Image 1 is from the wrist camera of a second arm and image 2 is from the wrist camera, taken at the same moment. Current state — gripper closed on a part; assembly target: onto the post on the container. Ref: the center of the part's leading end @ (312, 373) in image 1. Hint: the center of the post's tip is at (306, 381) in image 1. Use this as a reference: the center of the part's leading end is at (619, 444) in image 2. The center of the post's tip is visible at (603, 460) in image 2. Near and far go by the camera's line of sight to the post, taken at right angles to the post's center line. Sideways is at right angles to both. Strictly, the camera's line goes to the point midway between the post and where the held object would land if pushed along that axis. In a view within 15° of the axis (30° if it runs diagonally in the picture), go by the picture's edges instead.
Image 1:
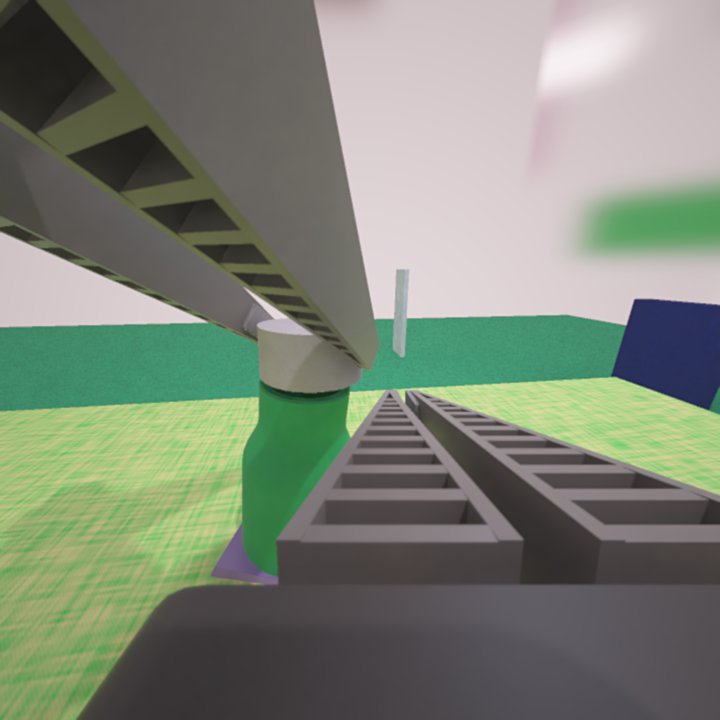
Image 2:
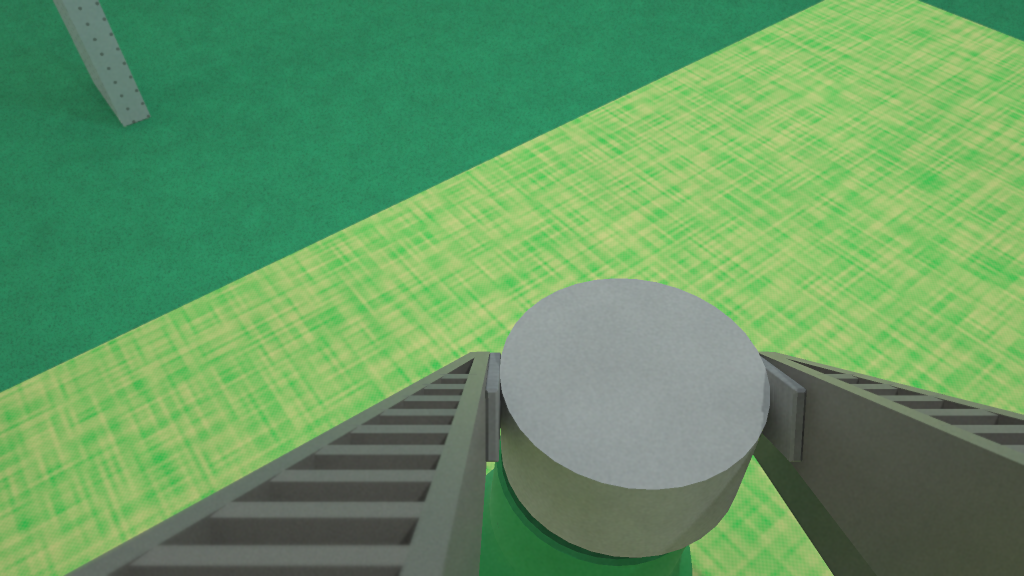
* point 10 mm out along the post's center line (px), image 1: (307, 362)
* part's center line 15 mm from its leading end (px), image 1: (312, 342)
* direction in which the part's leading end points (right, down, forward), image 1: [-0.05, 0.96, 0.29]
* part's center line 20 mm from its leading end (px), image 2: (630, 381)
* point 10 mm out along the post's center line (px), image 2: (612, 432)
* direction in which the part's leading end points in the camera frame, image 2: [0.00, 0.71, 0.70]
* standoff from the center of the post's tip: 5 mm
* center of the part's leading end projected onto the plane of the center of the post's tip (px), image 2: (614, 457)
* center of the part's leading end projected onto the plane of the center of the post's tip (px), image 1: (311, 382)
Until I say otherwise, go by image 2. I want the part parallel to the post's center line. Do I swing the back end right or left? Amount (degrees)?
right, 5.1 degrees
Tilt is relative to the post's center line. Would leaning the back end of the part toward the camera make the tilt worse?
Yes
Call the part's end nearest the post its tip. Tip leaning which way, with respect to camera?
Away from the camera.
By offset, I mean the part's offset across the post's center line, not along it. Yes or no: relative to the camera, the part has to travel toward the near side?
Yes
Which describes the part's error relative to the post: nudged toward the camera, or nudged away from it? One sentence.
It's nudged away from the camera.
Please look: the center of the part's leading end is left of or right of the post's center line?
right
